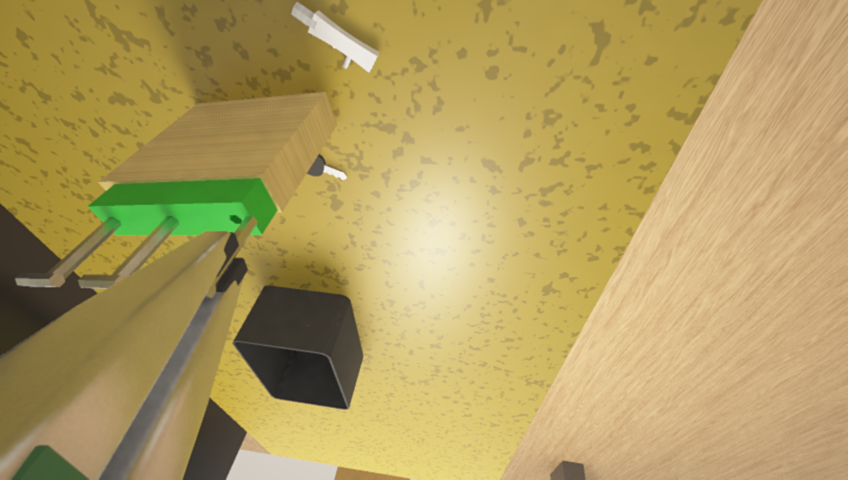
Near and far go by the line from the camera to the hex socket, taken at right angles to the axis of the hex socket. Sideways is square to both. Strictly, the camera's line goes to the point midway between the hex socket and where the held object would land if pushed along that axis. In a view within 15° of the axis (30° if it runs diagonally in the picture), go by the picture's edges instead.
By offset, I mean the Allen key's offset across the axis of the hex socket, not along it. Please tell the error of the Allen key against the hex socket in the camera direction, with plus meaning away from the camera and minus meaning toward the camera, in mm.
-7.1 mm

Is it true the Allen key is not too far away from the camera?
Yes

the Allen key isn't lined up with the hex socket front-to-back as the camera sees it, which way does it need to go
back, away from the camera

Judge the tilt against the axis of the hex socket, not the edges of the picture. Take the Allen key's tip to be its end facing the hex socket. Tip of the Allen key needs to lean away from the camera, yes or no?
No

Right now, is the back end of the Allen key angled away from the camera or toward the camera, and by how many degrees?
Toward the camera, 13 degrees

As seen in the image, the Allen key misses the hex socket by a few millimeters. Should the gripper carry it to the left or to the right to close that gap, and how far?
To the left, 6.3 mm

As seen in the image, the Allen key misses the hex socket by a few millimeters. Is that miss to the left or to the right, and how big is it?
To the right, 6.3 mm
